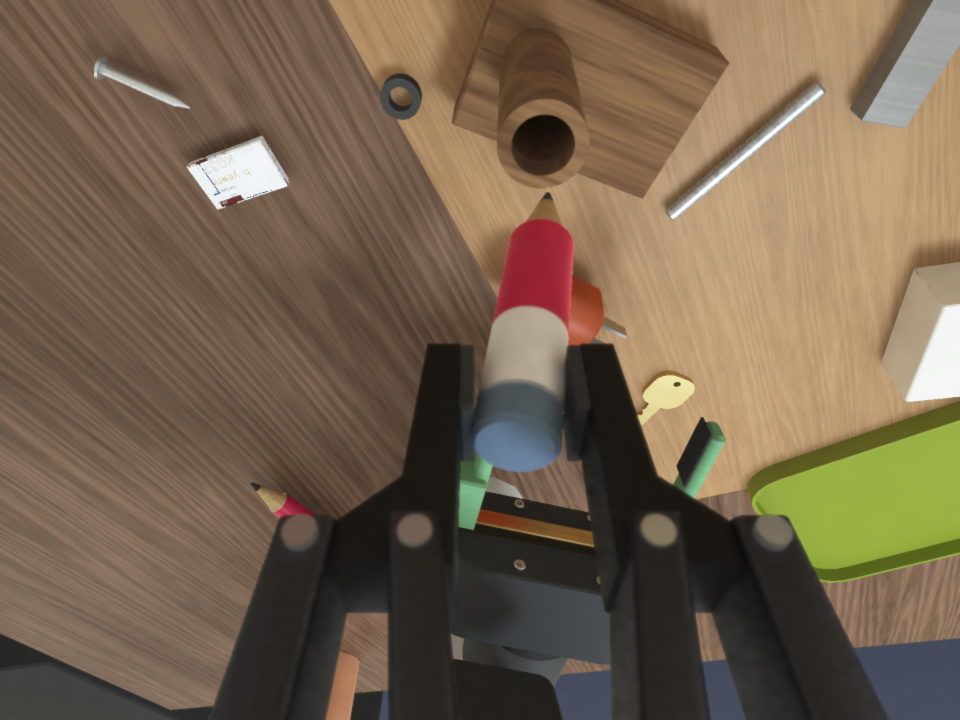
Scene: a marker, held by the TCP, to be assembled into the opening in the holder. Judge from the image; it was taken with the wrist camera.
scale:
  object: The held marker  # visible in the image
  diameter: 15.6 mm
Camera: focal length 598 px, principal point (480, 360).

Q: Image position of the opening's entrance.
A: (542, 146)

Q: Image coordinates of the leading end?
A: (547, 194)

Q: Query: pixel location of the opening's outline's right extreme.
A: (574, 141)

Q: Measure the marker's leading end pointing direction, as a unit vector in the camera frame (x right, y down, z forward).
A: [0.15, -0.69, 0.71]

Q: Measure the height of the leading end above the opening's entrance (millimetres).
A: 7

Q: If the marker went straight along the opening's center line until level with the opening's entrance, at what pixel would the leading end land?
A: (546, 182)

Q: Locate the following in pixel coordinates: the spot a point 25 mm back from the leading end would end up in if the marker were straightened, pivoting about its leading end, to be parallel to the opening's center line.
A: (552, 246)

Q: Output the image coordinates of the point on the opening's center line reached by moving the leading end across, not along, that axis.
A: (544, 157)

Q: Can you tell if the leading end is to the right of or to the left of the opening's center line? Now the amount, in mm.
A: 0 mm

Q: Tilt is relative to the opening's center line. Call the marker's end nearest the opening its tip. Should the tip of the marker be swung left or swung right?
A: It should be swung left.

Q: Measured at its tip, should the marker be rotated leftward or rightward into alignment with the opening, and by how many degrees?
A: Leftward, 6°

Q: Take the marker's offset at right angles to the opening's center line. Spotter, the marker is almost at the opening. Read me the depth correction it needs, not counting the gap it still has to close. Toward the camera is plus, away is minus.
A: +11 mm

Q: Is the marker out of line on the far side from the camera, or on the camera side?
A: On the far side from the camera, 11 mm.
